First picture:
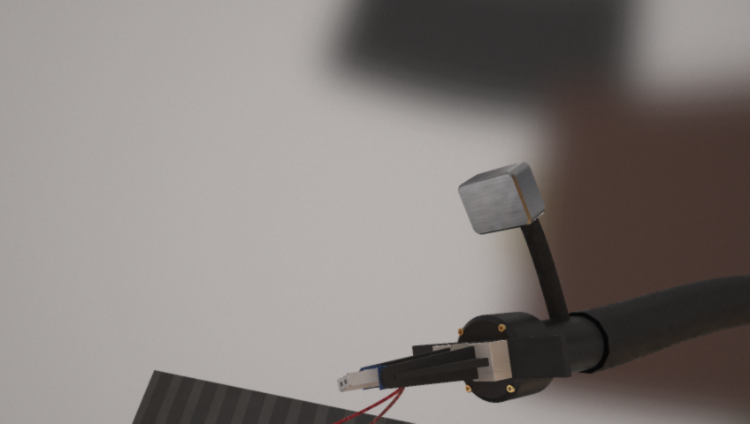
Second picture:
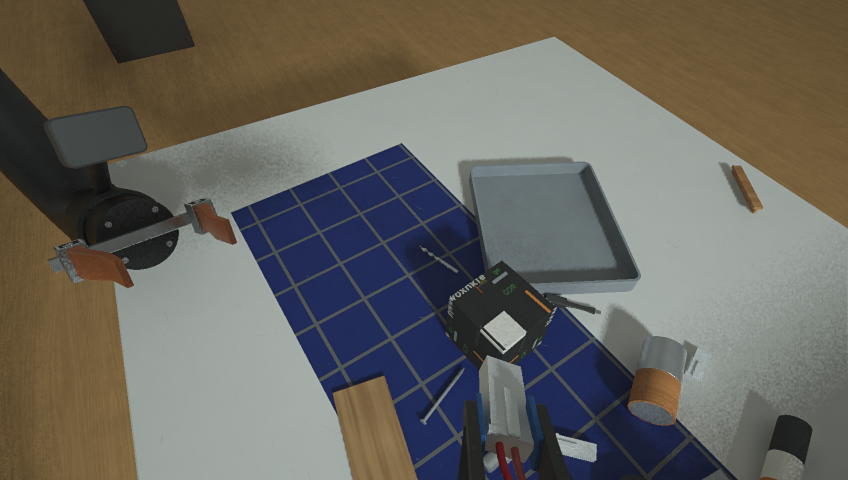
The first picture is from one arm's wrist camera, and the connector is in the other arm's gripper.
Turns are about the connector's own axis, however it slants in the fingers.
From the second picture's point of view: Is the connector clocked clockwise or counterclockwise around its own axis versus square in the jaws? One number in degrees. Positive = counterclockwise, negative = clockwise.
-17
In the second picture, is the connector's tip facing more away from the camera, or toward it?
Away
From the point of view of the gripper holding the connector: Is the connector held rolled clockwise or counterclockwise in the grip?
Clockwise
